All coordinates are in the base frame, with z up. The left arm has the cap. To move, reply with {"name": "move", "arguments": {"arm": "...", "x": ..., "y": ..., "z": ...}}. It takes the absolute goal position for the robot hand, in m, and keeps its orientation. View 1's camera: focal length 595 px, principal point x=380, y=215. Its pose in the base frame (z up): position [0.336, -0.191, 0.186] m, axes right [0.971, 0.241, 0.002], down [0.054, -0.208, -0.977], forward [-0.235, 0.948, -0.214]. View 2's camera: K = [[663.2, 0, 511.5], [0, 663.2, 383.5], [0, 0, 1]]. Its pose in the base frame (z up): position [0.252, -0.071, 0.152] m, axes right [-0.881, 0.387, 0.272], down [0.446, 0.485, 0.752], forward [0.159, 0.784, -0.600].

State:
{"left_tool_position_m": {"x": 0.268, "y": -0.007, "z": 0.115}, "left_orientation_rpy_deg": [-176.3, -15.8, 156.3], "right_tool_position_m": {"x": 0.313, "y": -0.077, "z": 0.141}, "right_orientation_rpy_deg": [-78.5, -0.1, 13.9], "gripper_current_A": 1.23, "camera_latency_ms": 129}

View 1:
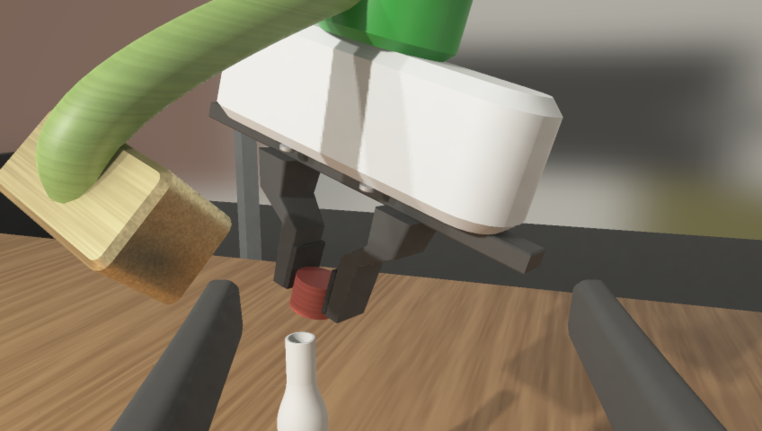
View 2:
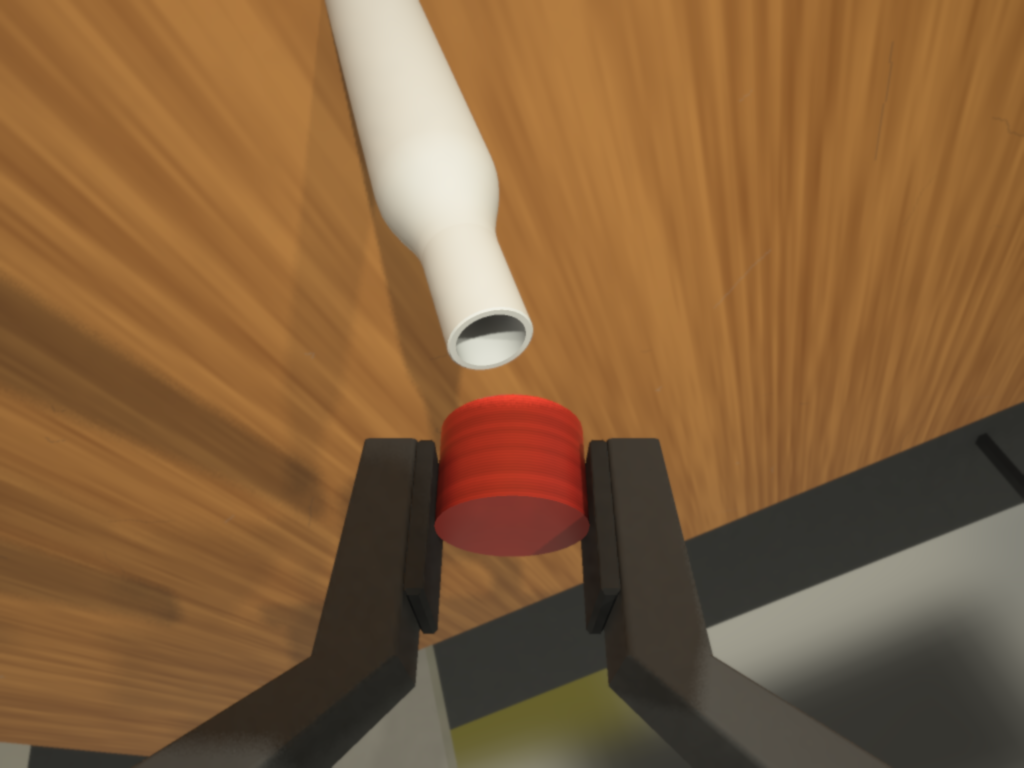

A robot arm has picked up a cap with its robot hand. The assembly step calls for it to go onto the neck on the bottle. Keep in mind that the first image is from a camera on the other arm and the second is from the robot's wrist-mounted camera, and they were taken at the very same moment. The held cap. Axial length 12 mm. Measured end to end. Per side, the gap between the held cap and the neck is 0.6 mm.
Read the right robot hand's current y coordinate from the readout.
-0.077 m
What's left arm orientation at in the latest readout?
[-176.3, -15.8, 156.3]
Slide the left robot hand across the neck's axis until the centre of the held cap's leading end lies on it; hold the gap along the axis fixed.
{"name": "move", "arguments": {"arm": "left", "x": 0.266, "y": -0.013, "z": 0.115}}
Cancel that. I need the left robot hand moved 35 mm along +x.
{"name": "move", "arguments": {"arm": "left", "x": 0.303, "y": -0.007, "z": 0.115}}
